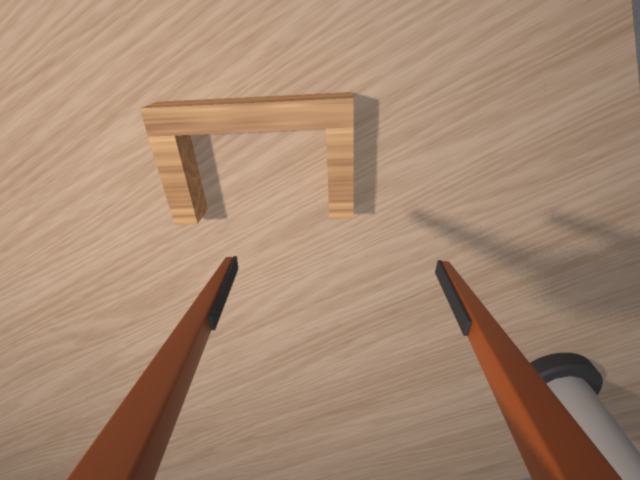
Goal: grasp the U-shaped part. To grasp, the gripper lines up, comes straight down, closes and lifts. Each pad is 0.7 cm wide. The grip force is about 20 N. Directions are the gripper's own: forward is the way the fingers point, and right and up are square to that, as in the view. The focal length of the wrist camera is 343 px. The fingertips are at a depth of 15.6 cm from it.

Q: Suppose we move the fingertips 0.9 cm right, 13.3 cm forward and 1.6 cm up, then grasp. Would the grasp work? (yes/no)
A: yes

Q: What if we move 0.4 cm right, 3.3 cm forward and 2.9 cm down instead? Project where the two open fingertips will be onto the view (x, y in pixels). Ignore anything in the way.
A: (262, 271) and (417, 274)

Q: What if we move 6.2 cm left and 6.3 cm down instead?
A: (137, 354) and (300, 358)

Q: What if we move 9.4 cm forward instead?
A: (268, 185) and (398, 187)

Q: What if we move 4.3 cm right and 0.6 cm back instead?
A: (332, 271) and (537, 275)

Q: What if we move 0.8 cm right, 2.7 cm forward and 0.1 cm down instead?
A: (264, 236) and (436, 239)

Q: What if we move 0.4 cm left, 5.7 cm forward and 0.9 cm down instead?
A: (253, 221) and (400, 224)

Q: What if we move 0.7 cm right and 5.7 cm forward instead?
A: (270, 208) and (421, 211)
